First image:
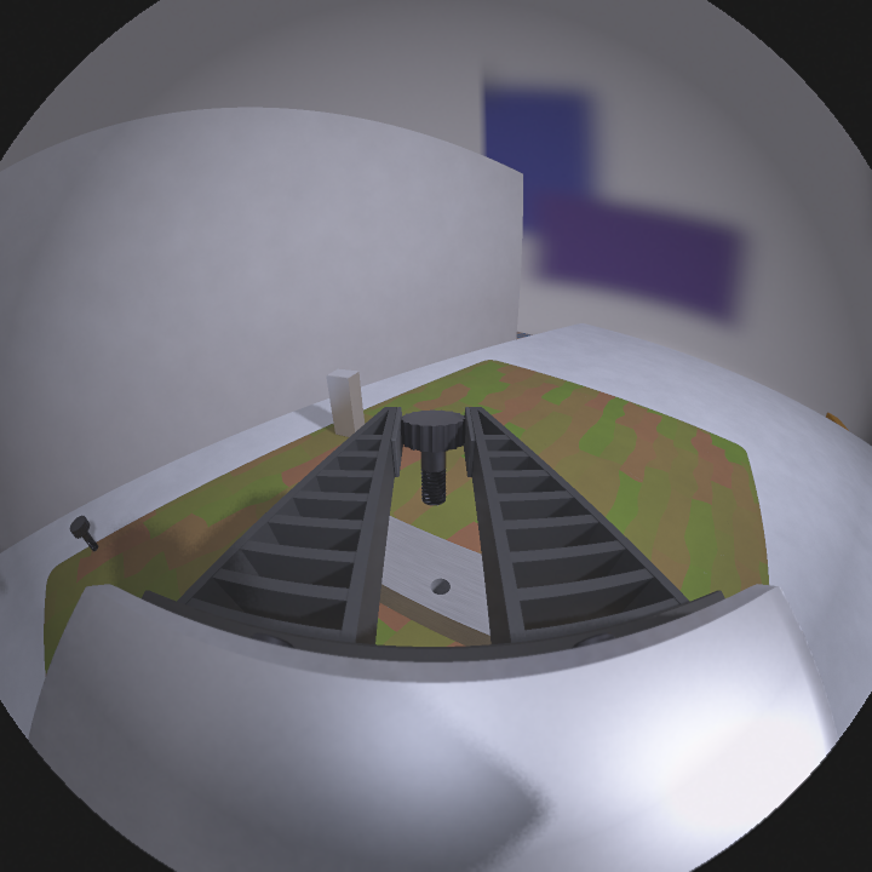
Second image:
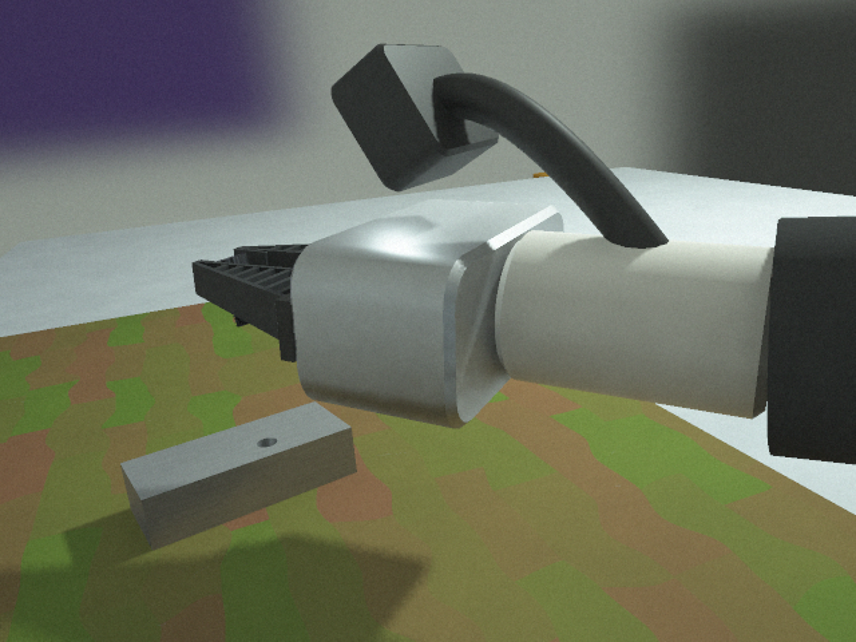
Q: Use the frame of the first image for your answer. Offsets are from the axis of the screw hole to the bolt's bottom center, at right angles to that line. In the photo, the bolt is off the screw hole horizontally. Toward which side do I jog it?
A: The right side
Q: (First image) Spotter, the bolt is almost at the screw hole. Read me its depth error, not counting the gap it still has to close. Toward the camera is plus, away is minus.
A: +2 mm
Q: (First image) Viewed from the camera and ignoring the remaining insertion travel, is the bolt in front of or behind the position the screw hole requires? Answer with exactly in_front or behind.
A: in_front
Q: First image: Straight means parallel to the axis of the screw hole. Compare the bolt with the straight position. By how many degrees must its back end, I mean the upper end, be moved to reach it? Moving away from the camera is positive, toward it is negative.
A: -14°
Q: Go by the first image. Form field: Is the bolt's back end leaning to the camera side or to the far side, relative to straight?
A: The back end leans 14° to the far side.
